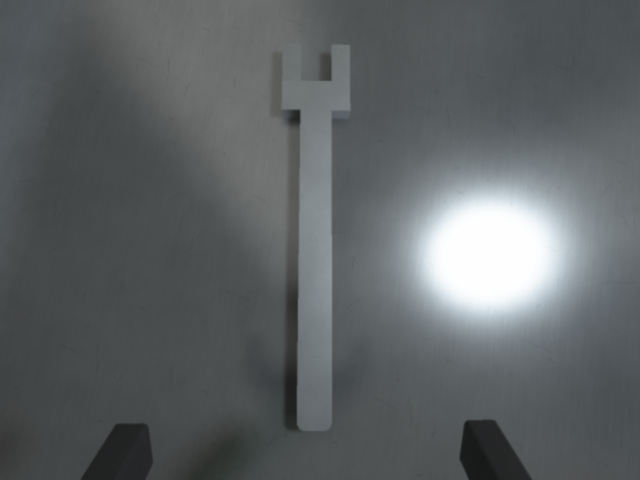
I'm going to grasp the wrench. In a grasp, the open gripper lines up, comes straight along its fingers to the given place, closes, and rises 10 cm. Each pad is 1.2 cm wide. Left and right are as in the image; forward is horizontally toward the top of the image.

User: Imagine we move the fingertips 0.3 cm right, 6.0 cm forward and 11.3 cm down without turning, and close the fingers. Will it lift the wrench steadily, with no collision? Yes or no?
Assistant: Yes
